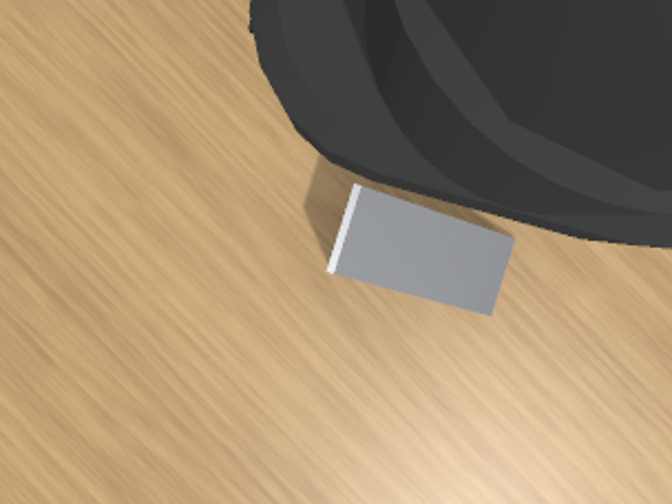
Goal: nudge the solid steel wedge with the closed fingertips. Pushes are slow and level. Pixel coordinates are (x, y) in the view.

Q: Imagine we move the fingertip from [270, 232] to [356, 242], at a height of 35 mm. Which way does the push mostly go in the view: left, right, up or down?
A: right

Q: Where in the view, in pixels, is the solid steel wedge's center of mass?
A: [400, 245]

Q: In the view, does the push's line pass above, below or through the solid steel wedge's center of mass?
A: Through it

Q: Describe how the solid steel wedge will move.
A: It slides along with almost no turn.
